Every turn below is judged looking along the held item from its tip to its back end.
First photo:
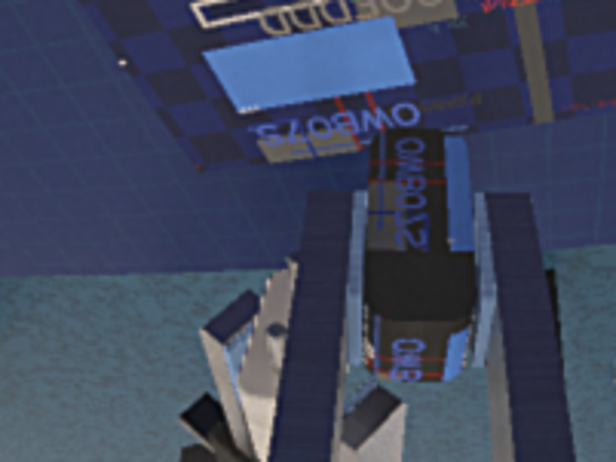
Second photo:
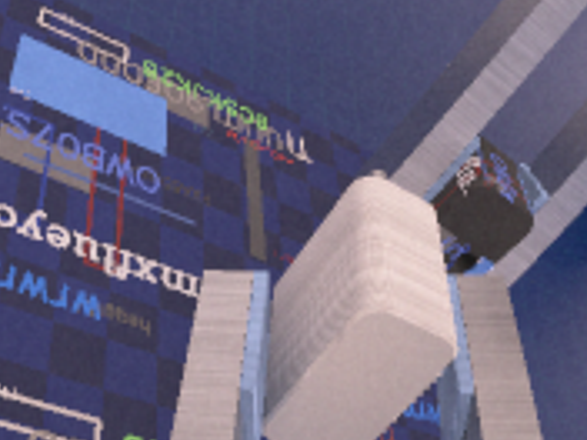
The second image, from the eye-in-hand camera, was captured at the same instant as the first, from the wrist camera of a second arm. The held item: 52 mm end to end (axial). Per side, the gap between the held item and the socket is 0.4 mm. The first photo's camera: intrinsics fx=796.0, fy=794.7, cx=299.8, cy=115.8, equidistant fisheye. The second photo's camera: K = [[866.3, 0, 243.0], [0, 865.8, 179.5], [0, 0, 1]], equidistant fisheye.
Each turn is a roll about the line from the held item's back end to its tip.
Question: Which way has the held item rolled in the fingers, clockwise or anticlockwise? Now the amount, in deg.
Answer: anticlockwise, 30 degrees
